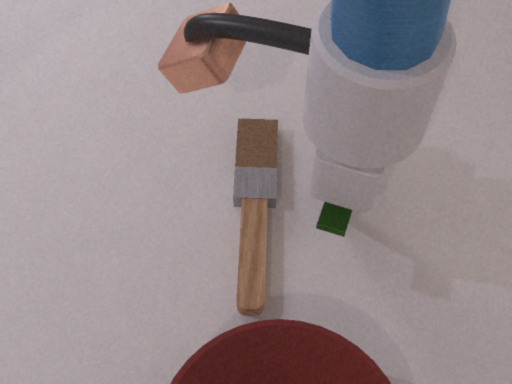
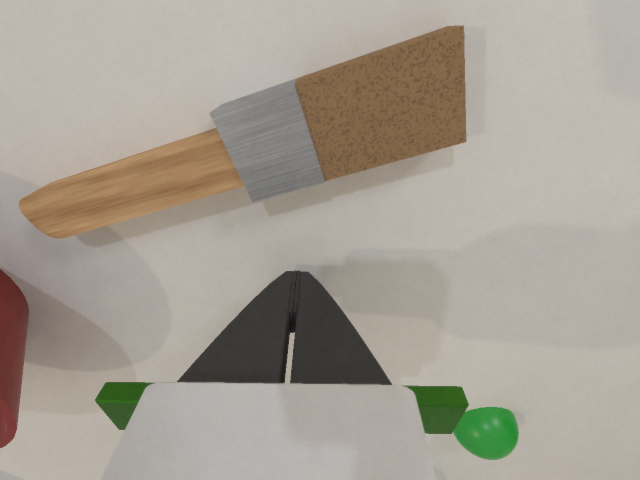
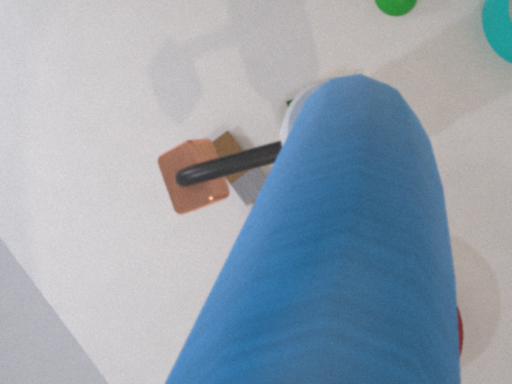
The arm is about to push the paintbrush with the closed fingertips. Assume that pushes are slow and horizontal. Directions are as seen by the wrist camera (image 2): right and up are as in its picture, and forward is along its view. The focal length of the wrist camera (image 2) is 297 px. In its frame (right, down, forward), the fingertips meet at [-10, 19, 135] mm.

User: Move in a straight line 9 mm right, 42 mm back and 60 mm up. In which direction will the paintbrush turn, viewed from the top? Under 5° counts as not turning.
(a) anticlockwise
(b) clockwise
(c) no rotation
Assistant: a
